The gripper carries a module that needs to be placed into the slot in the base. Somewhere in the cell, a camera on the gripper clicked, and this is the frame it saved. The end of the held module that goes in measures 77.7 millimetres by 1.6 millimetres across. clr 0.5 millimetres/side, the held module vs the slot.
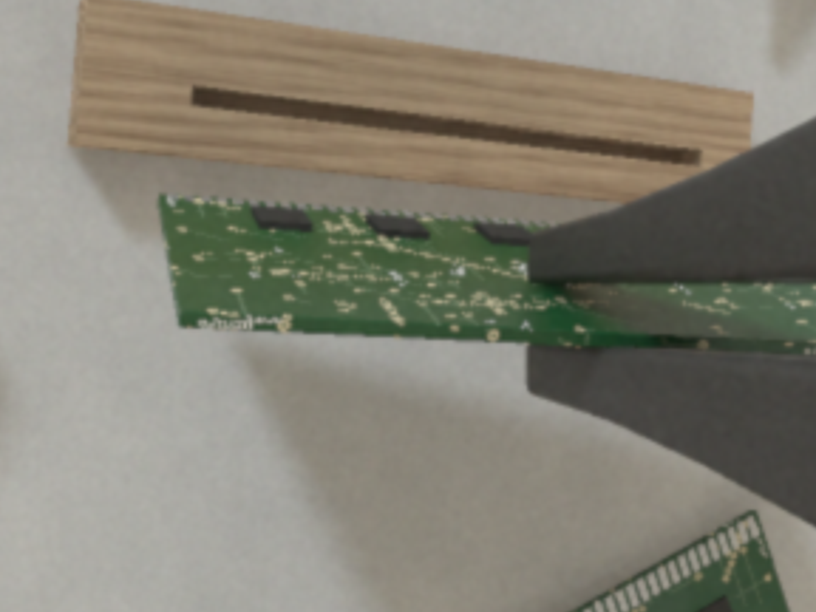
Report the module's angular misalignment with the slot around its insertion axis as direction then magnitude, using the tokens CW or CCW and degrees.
CCW 2

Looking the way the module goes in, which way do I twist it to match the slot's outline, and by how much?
Clockwise, 2°

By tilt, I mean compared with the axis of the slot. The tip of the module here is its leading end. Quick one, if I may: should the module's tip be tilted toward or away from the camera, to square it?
Toward

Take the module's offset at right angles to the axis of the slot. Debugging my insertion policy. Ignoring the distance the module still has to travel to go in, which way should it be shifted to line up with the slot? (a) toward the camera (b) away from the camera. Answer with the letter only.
b

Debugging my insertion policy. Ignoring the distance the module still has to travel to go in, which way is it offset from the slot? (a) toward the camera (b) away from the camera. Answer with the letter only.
a

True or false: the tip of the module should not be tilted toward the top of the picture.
True

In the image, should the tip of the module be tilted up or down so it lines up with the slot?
down

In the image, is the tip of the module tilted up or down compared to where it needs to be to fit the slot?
up

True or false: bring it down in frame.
False

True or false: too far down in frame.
True

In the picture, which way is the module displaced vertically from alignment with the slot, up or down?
Down
